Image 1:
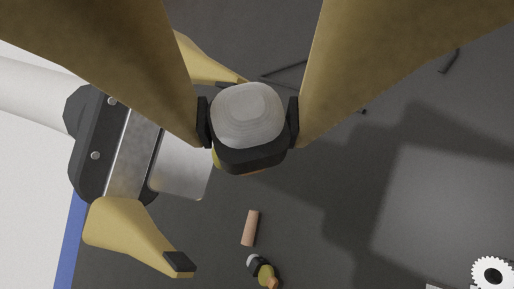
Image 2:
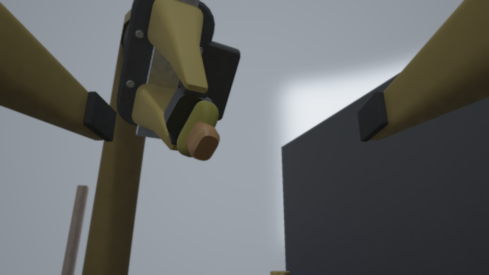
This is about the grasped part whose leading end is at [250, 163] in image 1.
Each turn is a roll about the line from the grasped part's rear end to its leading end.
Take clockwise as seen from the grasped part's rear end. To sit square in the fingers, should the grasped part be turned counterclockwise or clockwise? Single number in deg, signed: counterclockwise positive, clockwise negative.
-14.4

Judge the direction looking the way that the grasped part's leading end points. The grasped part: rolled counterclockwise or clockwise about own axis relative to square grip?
Counterclockwise

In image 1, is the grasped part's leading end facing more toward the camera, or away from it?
Away

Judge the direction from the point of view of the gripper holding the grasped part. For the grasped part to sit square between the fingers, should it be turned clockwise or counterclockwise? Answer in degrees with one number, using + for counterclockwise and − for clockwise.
-14.4
